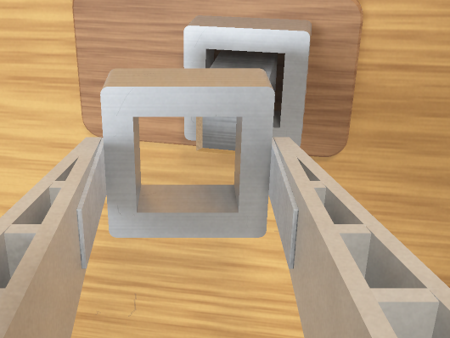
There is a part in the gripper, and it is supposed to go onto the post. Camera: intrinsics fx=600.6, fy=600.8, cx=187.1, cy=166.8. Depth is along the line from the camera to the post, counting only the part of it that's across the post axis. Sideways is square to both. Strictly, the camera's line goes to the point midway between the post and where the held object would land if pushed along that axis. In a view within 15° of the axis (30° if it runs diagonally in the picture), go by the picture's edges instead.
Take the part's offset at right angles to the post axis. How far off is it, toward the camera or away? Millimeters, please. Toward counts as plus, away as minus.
-2.9 mm

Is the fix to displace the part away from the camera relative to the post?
No

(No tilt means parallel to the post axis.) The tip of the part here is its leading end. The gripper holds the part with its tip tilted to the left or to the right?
The tip is tilted to the left.

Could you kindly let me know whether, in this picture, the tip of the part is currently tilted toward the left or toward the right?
The tip is tilted toward the left.

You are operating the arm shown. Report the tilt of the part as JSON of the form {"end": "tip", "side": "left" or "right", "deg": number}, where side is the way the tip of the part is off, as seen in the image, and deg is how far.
{"end": "tip", "side": "left", "deg": 11}

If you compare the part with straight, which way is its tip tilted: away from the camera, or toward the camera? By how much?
Away from the camera, 7 degrees

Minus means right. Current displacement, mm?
6.9 mm
